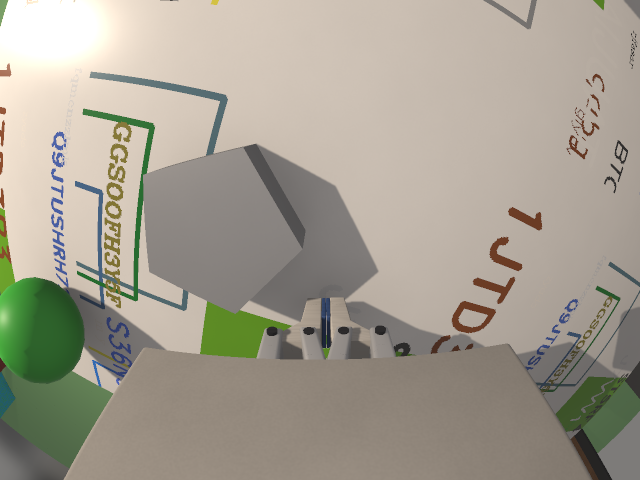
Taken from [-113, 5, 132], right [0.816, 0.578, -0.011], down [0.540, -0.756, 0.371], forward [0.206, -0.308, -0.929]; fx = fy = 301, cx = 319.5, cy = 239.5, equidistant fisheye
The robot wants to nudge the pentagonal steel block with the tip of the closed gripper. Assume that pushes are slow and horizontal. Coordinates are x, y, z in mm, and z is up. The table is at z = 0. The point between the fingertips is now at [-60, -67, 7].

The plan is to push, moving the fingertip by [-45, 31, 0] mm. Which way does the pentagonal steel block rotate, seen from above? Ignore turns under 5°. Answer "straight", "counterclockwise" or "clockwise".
counterclockwise

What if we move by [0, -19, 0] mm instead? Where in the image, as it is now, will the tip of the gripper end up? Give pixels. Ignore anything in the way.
[305, 337]

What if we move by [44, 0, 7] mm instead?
[391, 357]

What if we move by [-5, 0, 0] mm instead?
[317, 308]
